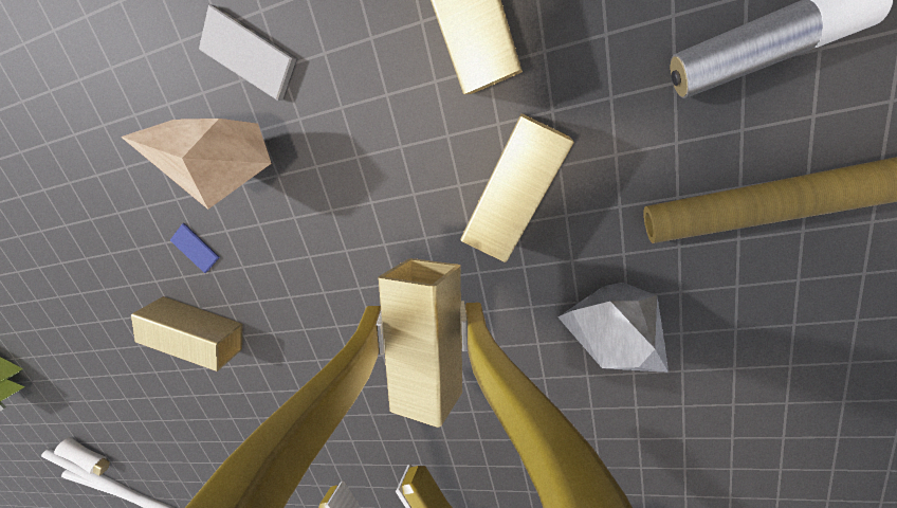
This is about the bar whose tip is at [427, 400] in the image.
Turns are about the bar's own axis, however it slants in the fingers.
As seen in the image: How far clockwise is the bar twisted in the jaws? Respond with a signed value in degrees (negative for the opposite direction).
26.0

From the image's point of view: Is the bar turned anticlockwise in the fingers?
No

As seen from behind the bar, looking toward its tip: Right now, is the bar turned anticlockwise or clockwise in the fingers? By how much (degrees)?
26.0° clockwise
